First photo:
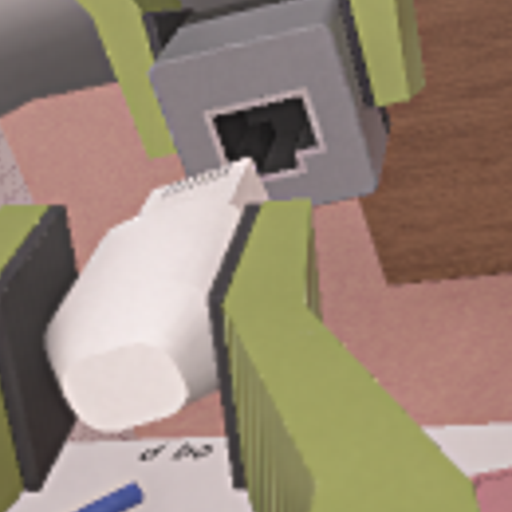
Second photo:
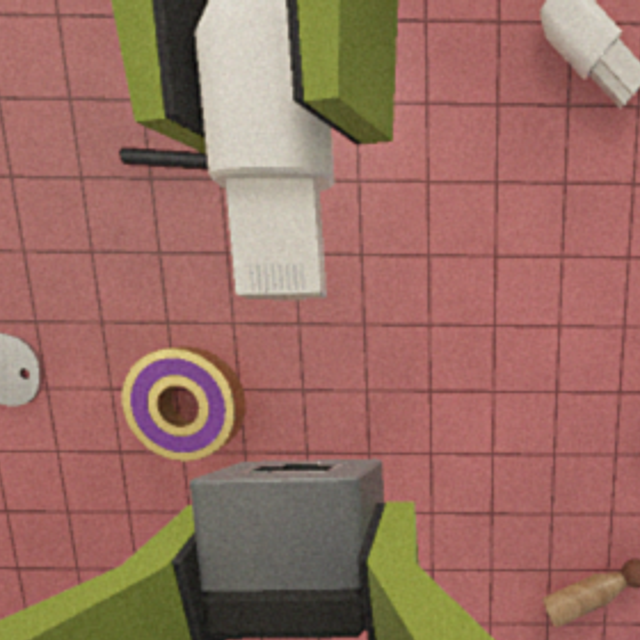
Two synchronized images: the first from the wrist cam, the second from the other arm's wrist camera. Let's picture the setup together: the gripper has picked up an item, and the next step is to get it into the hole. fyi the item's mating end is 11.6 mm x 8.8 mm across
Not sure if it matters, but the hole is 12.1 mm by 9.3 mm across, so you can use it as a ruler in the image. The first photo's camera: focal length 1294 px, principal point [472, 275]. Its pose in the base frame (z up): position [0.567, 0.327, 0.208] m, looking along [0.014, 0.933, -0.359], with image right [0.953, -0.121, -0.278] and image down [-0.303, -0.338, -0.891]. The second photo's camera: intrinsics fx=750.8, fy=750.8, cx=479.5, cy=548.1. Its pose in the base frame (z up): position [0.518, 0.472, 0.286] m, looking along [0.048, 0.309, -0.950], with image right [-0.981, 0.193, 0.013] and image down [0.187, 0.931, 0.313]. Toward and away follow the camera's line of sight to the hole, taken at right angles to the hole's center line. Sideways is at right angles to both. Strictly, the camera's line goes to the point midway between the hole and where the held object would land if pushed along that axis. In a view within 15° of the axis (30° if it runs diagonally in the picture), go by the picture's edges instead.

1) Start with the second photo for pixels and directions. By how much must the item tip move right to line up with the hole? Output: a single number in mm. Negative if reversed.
-0.4

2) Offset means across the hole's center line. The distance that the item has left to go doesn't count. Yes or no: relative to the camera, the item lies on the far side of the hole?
No

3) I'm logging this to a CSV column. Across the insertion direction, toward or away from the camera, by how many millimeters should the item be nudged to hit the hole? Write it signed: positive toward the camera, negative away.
-2.2
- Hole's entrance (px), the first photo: [265, 131]
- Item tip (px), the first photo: [214, 199]
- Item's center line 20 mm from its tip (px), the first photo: [173, 284]
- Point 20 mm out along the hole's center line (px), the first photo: [237, 195]
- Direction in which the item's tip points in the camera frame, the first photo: [0.02, -0.46, 0.89]
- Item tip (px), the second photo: [283, 296]
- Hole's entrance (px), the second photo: [293, 468]
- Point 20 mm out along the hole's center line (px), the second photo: [283, 333]
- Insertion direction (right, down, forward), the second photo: [0.02, 0.97, 0.23]
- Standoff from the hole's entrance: 24.9 mm
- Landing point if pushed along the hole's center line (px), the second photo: [296, 470]
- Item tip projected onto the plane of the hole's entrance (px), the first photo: [252, 118]
